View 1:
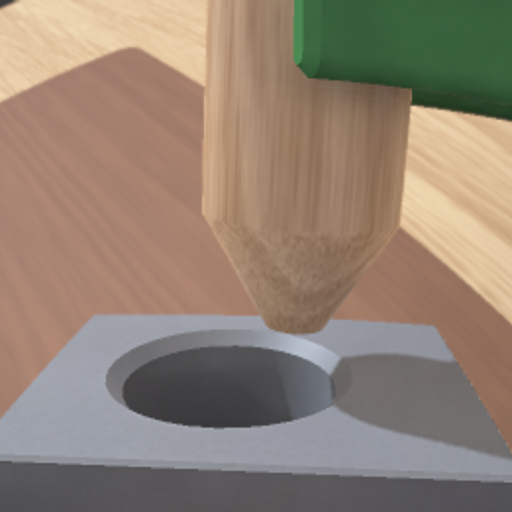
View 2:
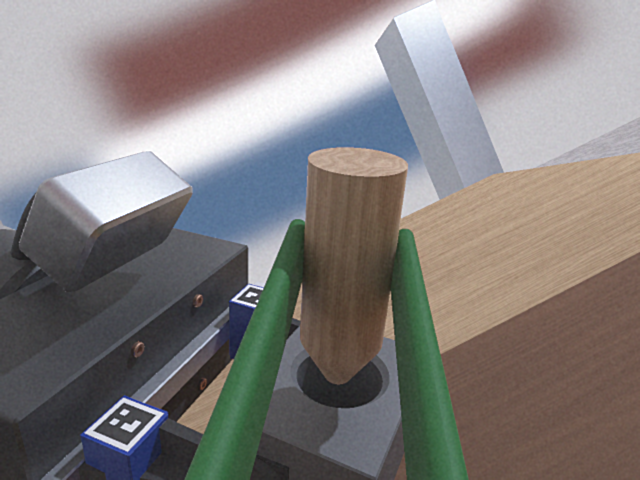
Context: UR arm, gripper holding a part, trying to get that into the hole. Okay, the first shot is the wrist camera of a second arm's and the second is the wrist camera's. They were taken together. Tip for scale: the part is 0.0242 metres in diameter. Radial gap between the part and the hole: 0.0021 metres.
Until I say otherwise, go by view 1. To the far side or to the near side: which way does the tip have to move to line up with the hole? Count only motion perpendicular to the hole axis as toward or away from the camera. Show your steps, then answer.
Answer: View 1: tip at (294, 324), hole at (228, 369)
View 2: tip at (337, 375), hole at (340, 371)
Let g be the gap along the axis, d the offset away from view 1's camera, and s the offset to the right in view 1
s ≈ 8.5 mm
In view 1 it looks 5.8 mm out along the axis: 0.92 g + 0.39 d - 0.02 s = 5.8
In view 2 it looks -0.7 mm across the axis (right is positive): 0.96 d - 0.29 s = -0.7
Solving: g = 5.7 mm, d = 1.8 mm
Answer: near side
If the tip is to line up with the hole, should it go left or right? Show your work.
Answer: Tip at (294, 324), hole at (228, 369)
Gap along the axis ≈ 5.7 mm
Pushed straight in, it lands at (292, 365)
Its miss has a component of 64.1 px right
Scale that way ≈ 7.56 px/mm
Offset = 64.1 / 7.56 = 8.5 mm
Answer: left
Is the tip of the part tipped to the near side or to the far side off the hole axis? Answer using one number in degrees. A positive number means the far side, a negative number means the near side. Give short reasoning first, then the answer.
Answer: If it were straight, the part would be seen about 71° from end-on
It's seen about 72° from end-on
Its rear end leans 72 - 71 = 1° to the far side, so its tip points to the near side
Answer: -1
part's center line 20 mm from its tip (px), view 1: (303, 171)
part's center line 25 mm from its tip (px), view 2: (344, 306)
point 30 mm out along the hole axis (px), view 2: (347, 292)
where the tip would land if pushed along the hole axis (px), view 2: (336, 390)
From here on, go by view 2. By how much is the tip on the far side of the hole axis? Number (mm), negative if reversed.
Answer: -8.7
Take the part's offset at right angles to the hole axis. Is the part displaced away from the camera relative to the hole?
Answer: No
